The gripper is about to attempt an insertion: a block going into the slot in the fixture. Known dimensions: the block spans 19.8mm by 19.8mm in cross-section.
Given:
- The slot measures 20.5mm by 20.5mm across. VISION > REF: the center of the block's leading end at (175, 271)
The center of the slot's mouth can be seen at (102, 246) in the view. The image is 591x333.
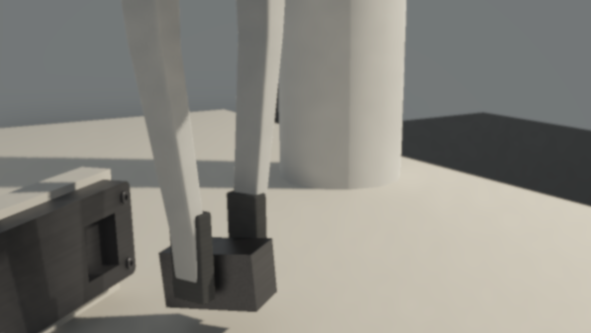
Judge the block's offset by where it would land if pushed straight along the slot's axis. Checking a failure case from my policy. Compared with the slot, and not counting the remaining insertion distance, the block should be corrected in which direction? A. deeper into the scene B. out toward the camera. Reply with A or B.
B
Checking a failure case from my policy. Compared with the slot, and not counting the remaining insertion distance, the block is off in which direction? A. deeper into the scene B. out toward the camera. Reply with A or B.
A
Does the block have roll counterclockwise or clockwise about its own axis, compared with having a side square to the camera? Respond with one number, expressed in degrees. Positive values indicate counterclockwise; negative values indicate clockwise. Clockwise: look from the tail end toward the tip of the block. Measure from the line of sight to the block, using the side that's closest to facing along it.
+19
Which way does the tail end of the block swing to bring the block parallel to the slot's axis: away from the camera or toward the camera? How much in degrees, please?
Away, 1°
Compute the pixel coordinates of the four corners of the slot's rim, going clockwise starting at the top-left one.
(83, 227), (114, 212), (119, 265), (88, 282)
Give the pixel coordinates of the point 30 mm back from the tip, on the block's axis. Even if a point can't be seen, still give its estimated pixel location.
(254, 274)
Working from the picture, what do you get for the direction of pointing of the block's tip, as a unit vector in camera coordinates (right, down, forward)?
[-0.94, -0.03, 0.34]
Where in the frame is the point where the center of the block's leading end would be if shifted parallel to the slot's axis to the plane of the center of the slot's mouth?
(102, 263)
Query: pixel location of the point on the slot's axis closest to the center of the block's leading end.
(175, 254)
